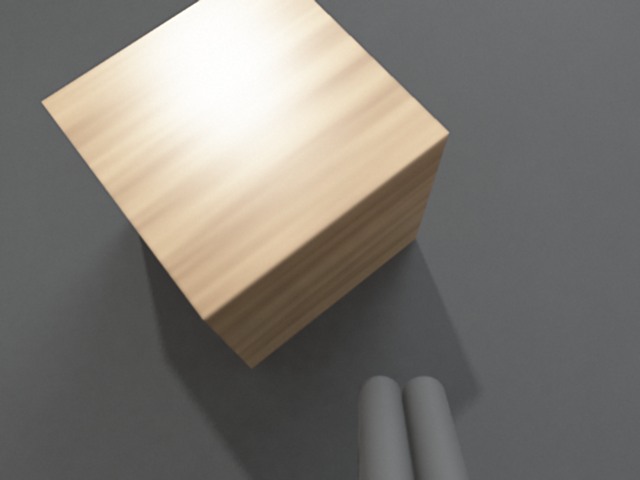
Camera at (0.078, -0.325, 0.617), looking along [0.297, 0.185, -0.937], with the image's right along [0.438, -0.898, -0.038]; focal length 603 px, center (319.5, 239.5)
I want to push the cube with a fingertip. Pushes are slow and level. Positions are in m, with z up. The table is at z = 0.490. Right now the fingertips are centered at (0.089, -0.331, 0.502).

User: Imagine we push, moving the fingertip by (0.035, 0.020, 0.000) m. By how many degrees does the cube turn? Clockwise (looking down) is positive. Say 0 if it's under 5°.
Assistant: -24
